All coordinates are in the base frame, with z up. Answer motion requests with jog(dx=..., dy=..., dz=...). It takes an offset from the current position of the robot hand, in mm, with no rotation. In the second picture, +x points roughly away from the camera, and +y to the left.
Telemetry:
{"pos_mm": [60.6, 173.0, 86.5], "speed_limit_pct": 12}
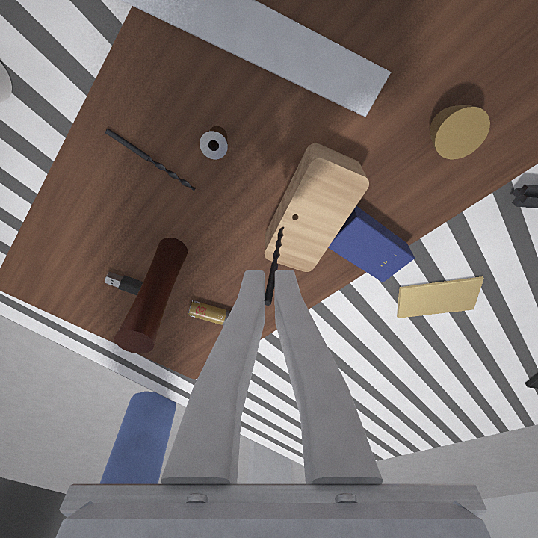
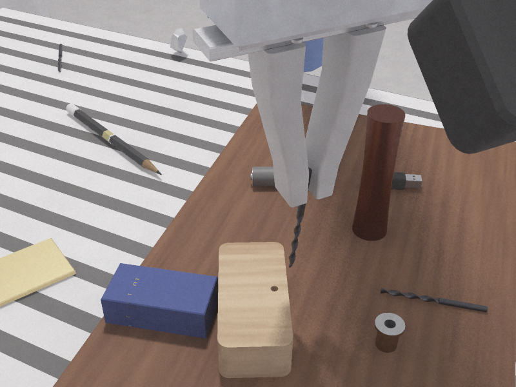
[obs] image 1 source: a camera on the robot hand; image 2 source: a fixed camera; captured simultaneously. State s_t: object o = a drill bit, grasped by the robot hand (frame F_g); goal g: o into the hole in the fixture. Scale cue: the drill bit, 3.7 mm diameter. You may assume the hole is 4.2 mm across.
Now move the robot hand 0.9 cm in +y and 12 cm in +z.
jog(dx=0.0, dy=9.0, dz=120.0)

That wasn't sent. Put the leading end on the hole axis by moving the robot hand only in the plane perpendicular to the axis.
jog(dx=-2.3, dy=8.6, dz=0.0)
